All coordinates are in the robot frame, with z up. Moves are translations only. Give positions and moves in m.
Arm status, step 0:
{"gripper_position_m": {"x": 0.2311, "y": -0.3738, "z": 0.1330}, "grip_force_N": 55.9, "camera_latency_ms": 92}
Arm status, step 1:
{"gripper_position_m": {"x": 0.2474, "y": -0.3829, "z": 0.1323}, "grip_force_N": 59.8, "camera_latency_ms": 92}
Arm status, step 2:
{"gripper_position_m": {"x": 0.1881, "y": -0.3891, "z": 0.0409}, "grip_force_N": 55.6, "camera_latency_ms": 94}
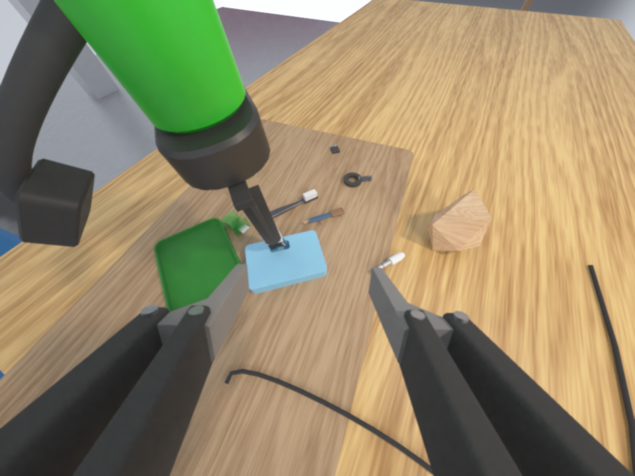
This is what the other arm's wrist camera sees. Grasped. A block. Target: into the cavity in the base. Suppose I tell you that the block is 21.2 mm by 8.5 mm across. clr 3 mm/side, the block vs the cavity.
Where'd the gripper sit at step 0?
{"x": 0.2311, "y": -0.3738, "z": 0.1330}
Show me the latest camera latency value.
94 ms
